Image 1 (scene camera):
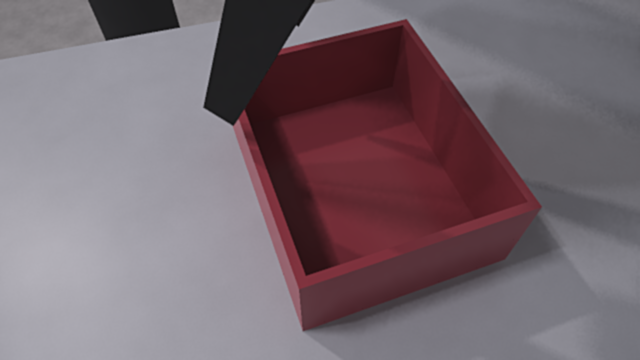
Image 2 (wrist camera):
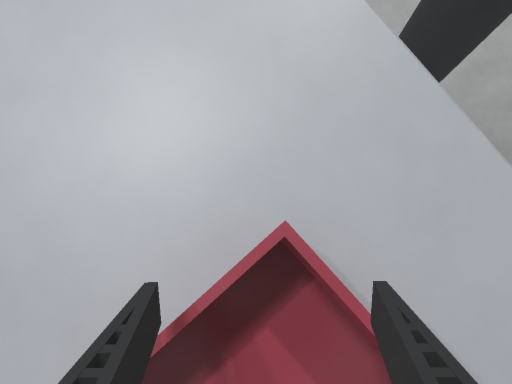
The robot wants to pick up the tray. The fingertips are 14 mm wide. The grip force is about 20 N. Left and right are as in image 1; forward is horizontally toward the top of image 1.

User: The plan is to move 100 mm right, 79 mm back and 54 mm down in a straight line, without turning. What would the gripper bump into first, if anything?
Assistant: The tray
